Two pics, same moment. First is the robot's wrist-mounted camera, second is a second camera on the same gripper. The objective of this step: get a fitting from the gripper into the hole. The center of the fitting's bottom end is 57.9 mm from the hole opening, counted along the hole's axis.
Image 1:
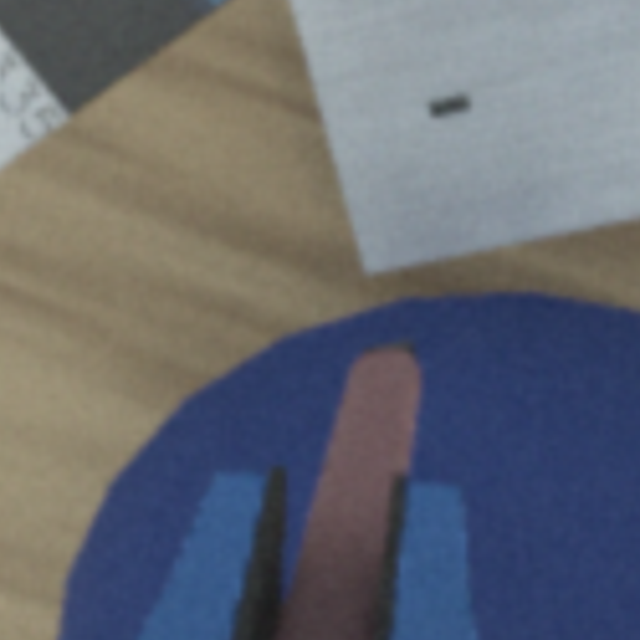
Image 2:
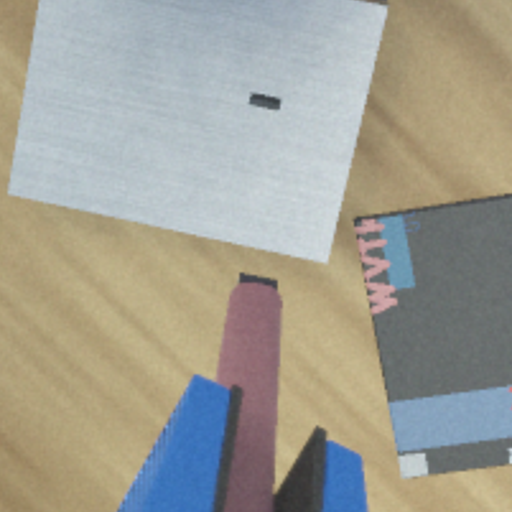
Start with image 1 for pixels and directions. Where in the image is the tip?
(391, 351)
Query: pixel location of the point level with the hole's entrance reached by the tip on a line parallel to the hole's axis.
(421, 114)
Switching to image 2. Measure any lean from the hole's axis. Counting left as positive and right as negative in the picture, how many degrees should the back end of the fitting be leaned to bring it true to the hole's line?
2°
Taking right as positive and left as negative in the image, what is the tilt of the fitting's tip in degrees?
-2°
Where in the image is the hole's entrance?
(265, 101)
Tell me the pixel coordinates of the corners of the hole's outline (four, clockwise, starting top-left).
(251, 91), (282, 98), (279, 111), (248, 104)
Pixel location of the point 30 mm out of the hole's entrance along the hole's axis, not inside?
(248, 179)
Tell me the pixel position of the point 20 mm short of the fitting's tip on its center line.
(247, 382)
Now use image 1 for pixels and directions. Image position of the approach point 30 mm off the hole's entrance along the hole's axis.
(440, 210)
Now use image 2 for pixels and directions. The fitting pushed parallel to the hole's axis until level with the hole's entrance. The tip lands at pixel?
(287, 104)
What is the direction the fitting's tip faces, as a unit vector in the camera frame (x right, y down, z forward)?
[0.07, -0.34, 0.94]
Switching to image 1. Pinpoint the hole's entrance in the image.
(449, 106)
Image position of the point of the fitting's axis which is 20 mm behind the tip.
(365, 472)
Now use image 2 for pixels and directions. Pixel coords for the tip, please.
(257, 281)
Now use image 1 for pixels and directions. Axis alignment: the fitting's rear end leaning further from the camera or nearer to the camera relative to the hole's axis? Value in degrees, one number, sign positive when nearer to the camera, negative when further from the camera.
+1
